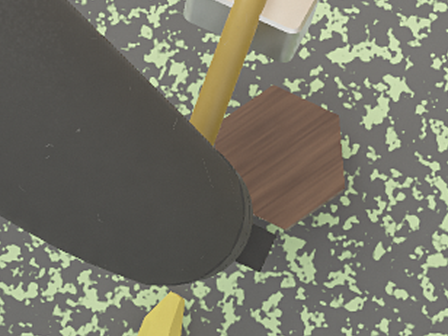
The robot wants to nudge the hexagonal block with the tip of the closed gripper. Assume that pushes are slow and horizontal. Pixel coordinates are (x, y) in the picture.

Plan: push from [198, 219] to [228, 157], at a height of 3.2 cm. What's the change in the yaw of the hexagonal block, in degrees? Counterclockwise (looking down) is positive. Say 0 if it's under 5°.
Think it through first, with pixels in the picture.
In the picture, it goes mostly up.
The center of mass is at [280, 159].
The push's line passes left of the center of mass.
Pushing up, left of the center of mass, turns it clockwise.
Answer: -24
